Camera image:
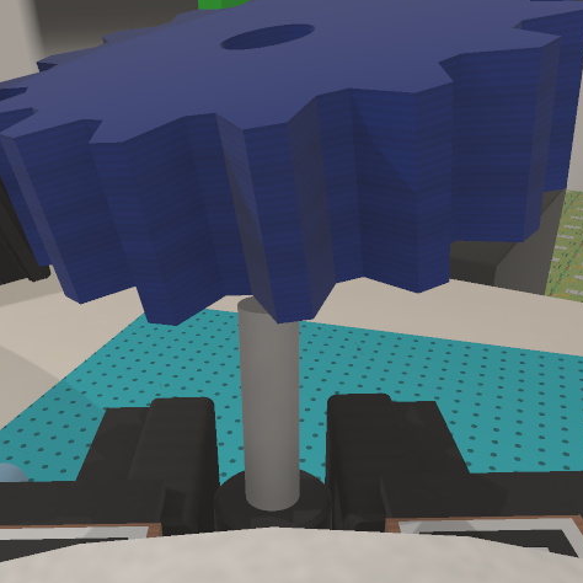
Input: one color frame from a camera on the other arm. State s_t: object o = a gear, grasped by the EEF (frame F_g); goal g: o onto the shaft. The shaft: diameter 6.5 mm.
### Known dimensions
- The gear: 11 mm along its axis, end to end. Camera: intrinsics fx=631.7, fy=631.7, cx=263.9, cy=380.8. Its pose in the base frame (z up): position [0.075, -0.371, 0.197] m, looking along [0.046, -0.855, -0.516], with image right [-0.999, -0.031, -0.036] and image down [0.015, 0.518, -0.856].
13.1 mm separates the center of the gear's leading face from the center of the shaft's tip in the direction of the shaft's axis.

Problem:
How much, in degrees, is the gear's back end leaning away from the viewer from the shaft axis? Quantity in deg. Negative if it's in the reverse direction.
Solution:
-14
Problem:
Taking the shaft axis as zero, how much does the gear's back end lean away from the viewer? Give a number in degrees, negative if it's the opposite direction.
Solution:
-14
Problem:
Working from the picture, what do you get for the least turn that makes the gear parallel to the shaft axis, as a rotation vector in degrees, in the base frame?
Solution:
[14, -8, -1]
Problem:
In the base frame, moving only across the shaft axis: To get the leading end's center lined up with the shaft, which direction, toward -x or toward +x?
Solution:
+x
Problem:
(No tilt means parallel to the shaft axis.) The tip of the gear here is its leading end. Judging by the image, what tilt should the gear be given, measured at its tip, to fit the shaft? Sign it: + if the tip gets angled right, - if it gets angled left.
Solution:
-8°
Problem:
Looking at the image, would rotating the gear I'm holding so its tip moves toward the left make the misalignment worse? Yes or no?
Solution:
No
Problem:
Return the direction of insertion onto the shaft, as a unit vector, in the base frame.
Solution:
[0.01, 0.11, -0.99]
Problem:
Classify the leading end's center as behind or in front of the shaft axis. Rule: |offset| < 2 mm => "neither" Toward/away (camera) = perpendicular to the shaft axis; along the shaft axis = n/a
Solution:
In front
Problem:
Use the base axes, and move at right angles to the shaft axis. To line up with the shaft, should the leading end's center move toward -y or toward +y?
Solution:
-y
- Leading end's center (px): (288, 182)
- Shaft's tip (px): (268, 303)
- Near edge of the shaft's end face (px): (268, 313)
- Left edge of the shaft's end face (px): (237, 304)
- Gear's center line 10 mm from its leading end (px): (270, 57)
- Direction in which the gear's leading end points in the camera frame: [0.16, 0.77, 0.61]
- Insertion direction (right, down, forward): [0.02, 0.91, 0.42]
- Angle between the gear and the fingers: 59°
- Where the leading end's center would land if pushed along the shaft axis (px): (289, 324)
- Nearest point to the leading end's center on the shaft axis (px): (265, 173)
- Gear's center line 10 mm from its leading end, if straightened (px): (287, 52)
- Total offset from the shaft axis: 7.1 mm
